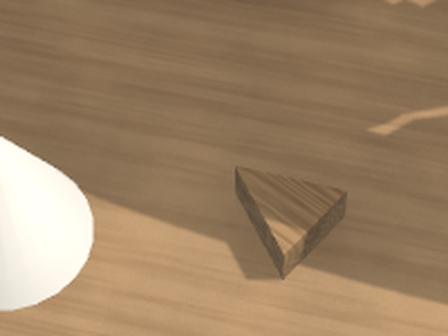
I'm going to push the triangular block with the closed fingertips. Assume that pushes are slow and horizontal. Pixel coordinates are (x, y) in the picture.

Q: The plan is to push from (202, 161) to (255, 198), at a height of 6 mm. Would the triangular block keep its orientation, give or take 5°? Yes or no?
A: Yes

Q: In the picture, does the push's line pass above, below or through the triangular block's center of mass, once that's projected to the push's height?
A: Through it

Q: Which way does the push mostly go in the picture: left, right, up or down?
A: right
